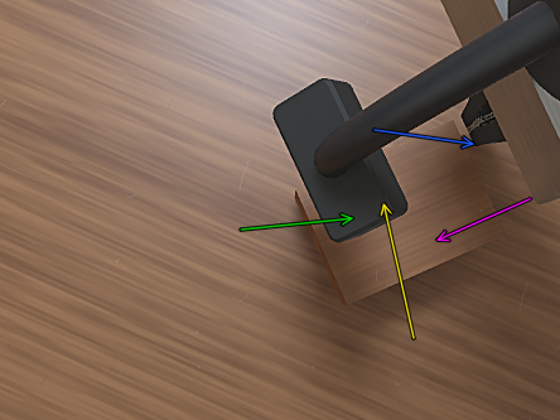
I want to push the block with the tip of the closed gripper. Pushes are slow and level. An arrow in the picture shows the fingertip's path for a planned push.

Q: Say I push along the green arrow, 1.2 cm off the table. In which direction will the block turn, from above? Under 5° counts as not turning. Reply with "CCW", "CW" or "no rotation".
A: no rotation
